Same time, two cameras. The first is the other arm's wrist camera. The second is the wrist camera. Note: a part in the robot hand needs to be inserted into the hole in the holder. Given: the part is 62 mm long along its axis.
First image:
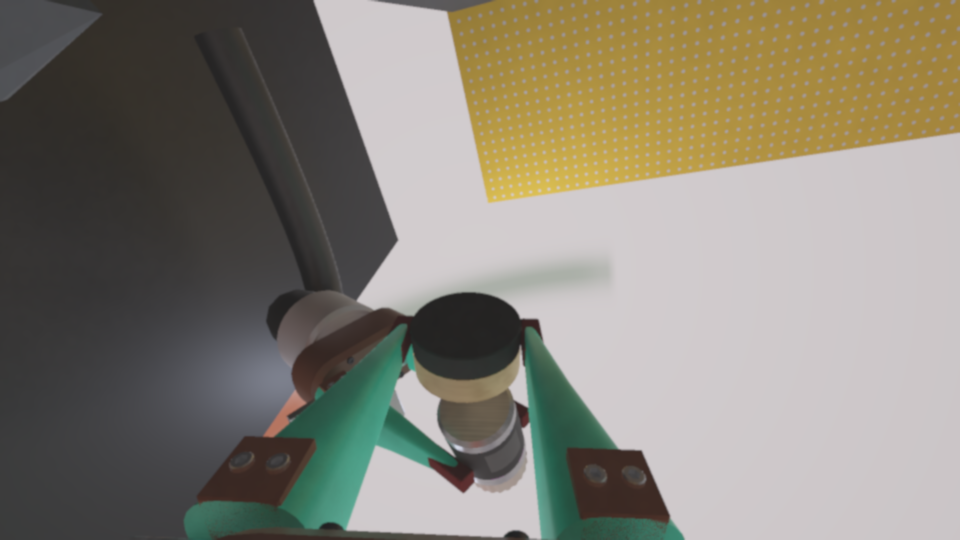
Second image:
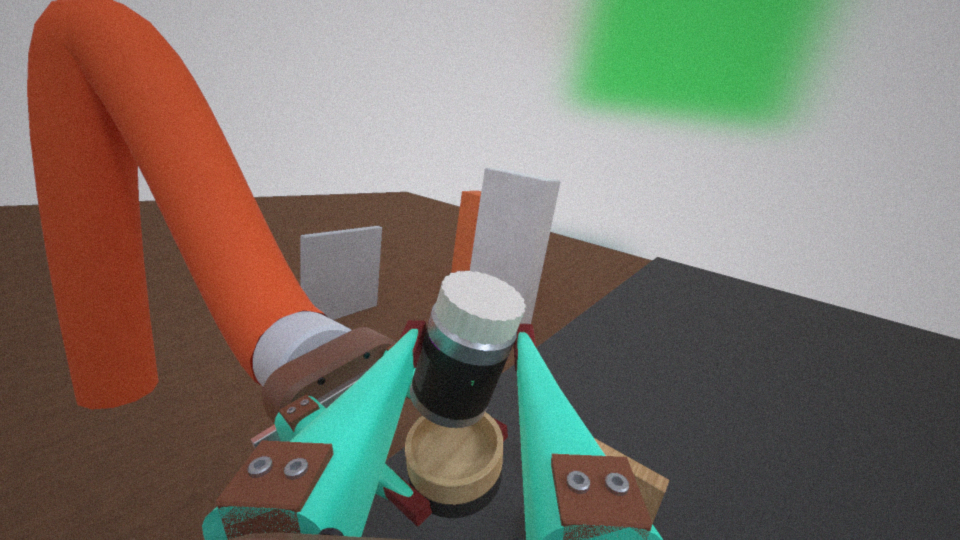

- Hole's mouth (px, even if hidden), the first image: x=467, y=362
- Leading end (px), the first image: x=474, y=406
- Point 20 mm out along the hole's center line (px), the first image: x=469, y=393
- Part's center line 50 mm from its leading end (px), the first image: x=492, y=450
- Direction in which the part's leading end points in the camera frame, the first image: [-0.20, -0.73, -0.66]
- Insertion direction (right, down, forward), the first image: [-0.02, -0.87, -0.49]
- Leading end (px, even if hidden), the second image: x=448, y=397
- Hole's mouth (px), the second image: x=454, y=440
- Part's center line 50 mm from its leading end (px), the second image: x=476, y=315
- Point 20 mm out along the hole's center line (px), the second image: x=453, y=410
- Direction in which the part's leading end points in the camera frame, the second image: [-0.28, 0.85, 0.45]
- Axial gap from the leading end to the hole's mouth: 22 mm
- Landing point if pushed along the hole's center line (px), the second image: x=449, y=429
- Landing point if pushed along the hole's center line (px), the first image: x=473, y=372
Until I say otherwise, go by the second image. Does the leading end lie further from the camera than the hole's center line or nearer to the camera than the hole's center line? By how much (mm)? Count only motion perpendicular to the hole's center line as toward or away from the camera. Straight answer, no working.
Further, 7 mm
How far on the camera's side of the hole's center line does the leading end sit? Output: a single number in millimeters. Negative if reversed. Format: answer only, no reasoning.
-7
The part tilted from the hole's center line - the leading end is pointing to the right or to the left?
Left
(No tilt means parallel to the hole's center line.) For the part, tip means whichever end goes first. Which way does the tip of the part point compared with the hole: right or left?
Left
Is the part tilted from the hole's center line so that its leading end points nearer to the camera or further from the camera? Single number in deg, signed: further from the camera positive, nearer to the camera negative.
3
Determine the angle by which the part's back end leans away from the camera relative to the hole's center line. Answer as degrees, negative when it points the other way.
-3
